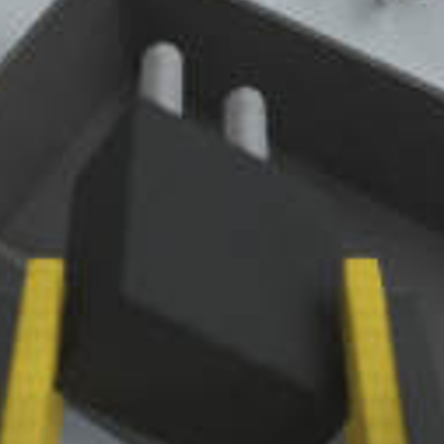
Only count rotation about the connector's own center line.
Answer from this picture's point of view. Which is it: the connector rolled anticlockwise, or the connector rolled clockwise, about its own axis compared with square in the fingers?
Clockwise
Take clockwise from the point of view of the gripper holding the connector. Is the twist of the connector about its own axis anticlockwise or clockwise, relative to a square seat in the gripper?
Clockwise
